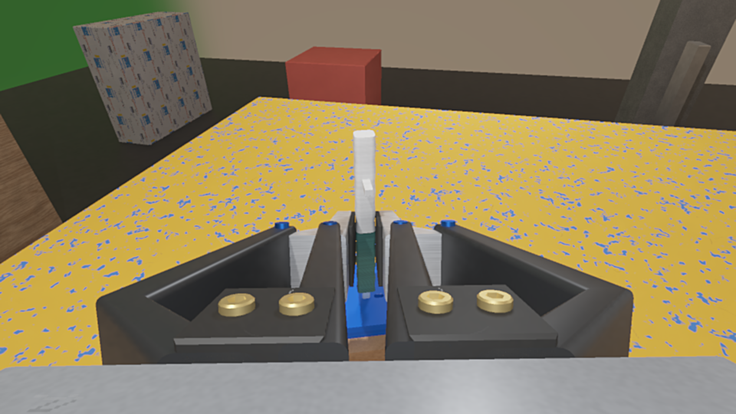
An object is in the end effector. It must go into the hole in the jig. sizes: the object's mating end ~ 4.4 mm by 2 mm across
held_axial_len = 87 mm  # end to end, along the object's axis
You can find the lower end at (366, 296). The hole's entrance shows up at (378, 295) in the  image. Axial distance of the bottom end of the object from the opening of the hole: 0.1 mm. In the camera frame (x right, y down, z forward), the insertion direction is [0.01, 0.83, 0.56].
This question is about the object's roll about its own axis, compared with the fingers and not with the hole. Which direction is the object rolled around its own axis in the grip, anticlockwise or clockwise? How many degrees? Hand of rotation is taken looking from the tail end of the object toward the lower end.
Can't tell exactly from this view: probably between 1° anticlockwise and 36° anticlockwise. A closer look or another angle would help.

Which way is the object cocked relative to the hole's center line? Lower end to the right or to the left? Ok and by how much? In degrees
0°

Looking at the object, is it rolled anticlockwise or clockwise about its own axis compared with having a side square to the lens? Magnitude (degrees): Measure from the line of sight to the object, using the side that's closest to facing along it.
Unclear from this view: somewhere between 8° clockwise and 28° anticlockwise. A closer look or another angle would help.

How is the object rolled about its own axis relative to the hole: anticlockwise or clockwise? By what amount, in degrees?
Unclear from this view: somewhere between 14° clockwise and 22° anticlockwise. I'd look again from closer, or from another side.
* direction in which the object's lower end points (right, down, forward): [0.01, 0.83, 0.56]
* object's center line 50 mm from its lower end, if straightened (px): (365, 214)
